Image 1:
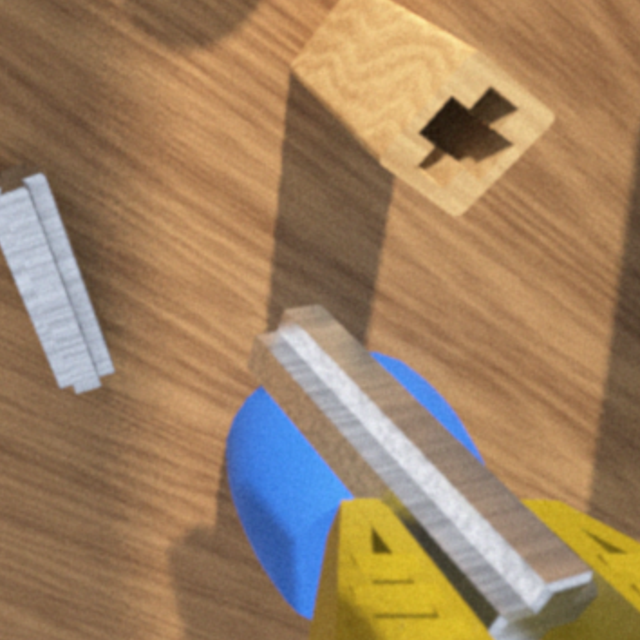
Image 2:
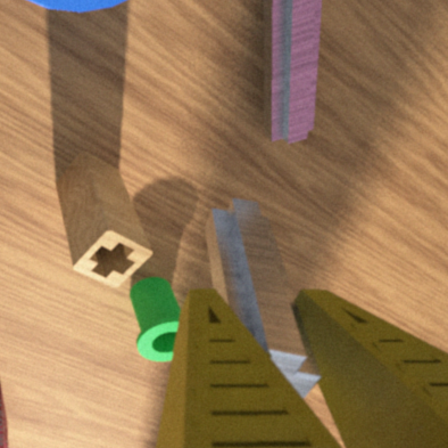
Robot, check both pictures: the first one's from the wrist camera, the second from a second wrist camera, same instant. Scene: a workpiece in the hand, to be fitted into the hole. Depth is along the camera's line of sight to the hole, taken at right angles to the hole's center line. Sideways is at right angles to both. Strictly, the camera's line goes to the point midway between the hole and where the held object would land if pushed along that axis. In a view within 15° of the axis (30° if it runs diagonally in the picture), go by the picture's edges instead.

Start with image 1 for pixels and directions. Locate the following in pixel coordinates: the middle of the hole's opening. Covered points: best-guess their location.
(466, 139)
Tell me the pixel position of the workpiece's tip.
(287, 341)
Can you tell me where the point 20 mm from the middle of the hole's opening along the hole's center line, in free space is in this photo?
(553, 207)
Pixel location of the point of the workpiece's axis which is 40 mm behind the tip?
(513, 588)
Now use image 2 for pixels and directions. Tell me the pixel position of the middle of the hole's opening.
(112, 260)
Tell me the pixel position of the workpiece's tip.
(235, 221)
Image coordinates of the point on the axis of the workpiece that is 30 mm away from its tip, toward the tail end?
(258, 317)
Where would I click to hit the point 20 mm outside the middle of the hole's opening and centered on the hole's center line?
(130, 318)
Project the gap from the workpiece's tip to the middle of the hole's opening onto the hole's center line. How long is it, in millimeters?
12 mm
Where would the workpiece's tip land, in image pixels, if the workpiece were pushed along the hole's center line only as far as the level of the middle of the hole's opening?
(215, 190)
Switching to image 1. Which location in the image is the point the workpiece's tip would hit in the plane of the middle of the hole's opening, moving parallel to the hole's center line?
(264, 295)
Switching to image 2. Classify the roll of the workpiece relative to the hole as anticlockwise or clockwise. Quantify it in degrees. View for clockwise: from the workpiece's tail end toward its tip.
Anticlockwise, 29 degrees
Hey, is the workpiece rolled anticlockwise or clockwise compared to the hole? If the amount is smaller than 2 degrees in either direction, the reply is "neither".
Anticlockwise
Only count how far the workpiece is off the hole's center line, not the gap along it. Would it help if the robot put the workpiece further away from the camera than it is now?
Yes
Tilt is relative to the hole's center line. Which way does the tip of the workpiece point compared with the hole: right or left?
Right
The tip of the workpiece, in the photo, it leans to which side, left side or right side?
right
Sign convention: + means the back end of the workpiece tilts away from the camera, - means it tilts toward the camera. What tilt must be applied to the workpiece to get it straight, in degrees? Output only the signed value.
+11
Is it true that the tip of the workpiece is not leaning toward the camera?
Yes
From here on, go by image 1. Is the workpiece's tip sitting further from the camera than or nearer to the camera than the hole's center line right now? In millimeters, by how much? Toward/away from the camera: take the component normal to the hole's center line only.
0 mm
